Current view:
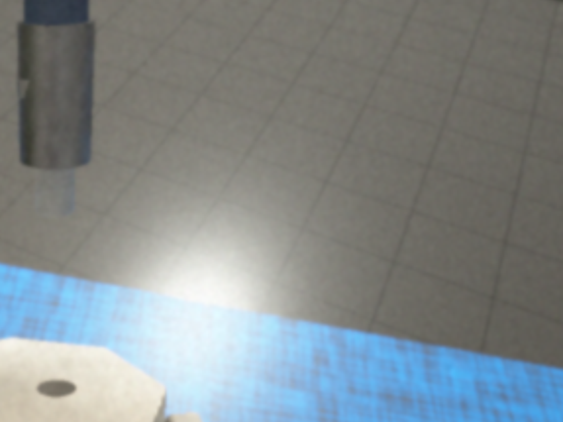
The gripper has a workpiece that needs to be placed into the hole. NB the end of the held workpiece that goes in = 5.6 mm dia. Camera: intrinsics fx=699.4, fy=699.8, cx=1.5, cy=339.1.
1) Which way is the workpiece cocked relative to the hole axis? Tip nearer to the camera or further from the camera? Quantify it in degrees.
8° further
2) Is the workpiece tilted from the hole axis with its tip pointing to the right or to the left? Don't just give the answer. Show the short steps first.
Tip at (54, 211)
20 mm back along its center line: (55, 62)
If it were straight, that would be at (51, 60)
The difference has a component of 4.3 px to the right
At about 7.7 px/mm, that's 4.3 / 7.7 = 0.6 mm
Its rear end leans asin(0.6 / 20) = 2° that way, so its tip points to the left
Answer: Left
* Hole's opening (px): (56, 388)
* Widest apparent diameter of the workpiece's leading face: 39 px
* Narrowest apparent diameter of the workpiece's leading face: 13 px
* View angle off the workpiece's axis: 71°
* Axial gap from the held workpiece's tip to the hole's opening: 27.8 mm
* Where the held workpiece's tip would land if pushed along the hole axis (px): (58, 387)
